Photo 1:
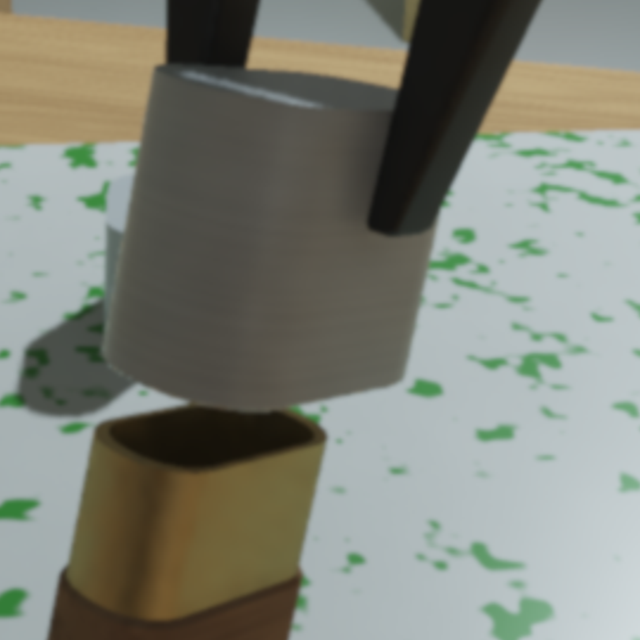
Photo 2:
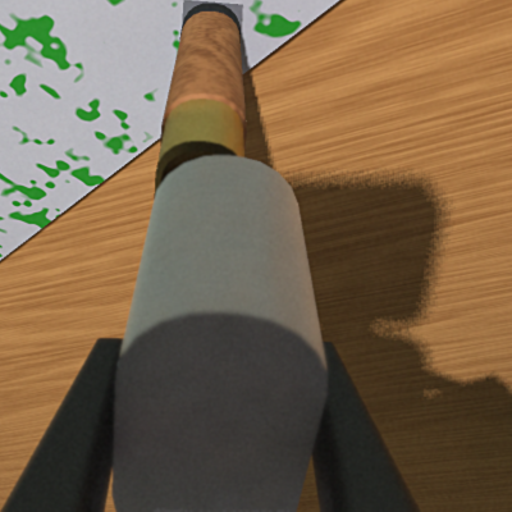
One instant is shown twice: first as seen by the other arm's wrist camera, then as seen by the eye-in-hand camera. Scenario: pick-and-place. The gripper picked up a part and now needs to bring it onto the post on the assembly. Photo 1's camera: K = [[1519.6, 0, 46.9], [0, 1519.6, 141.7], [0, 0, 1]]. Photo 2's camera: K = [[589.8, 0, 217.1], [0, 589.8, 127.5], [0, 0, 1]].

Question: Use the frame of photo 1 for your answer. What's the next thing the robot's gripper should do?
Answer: Shift the part 3 mm left and 2 mm farther from the camera. Then slide it straight on.
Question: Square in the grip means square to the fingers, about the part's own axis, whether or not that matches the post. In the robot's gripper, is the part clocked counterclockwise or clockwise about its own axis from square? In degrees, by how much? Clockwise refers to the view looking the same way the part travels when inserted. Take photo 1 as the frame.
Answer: 5 degrees clockwise
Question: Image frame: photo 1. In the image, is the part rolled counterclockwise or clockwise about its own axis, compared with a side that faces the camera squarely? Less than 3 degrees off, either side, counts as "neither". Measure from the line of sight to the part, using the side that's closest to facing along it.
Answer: Clockwise
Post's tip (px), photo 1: (214, 432)
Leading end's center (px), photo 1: (257, 364)
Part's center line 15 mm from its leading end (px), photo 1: (290, 202)
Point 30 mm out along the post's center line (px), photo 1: (281, 114)
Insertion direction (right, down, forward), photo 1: [-0.18, 0.97, 0.18]
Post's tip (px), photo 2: (196, 225)
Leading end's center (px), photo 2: (218, 264)
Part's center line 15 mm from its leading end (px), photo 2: (215, 357)
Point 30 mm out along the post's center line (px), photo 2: (183, 414)
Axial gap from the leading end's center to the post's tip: 8 mm
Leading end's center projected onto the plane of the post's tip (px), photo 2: (219, 228)
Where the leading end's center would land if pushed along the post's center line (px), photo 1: (240, 445)
